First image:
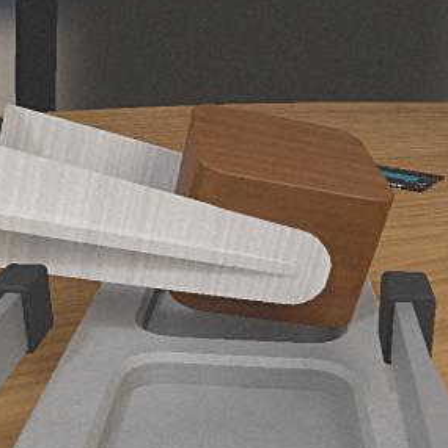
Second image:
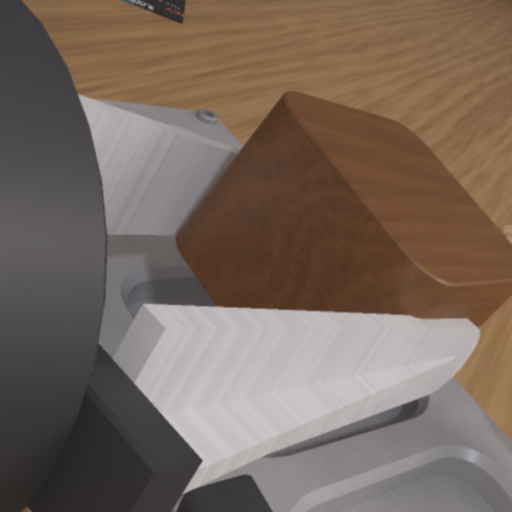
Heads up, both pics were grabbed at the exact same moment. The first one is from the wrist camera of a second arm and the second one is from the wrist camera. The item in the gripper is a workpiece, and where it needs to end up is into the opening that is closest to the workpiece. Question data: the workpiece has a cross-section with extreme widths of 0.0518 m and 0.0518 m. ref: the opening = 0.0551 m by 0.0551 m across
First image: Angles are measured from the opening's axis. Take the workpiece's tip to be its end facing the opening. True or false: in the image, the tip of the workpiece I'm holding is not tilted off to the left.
False
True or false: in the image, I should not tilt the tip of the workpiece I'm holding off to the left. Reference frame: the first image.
True
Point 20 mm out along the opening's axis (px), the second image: (317, 274)
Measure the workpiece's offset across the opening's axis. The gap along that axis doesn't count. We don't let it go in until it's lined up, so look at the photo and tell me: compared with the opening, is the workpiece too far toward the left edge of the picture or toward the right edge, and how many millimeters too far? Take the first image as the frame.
Toward the right edge, 3 mm
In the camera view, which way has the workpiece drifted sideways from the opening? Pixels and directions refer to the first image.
To the right
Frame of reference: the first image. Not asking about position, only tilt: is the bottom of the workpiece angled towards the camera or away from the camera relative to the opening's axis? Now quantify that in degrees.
Away, 9°
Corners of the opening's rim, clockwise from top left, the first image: (163, 262), (329, 270), (344, 341), (136, 331)
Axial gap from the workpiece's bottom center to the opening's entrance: 0.9 cm
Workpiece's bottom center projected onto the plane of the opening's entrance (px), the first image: (253, 298)
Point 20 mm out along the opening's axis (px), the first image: (246, 233)
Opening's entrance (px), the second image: (284, 343)
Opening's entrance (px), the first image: (243, 297)
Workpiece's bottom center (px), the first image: (254, 270)
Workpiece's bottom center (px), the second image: (309, 312)
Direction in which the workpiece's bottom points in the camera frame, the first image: [-0.25, 0.86, 0.45]
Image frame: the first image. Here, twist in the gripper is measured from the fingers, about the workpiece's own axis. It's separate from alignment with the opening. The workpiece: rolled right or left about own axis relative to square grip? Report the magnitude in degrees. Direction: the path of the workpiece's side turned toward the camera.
Right, 1°
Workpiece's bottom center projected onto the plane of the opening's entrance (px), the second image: (295, 341)
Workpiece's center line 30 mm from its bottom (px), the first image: (280, 177)
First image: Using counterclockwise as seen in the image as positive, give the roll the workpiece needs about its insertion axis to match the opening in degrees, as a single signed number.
-9
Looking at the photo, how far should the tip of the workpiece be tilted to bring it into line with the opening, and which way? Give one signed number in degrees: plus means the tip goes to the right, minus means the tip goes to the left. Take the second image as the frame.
14°
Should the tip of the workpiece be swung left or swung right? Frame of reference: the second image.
It should be swung right.
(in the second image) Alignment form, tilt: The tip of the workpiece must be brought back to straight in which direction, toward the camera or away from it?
The tip must be brought back 2° away from the camera.
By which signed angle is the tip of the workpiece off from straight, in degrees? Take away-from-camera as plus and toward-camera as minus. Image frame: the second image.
-2°
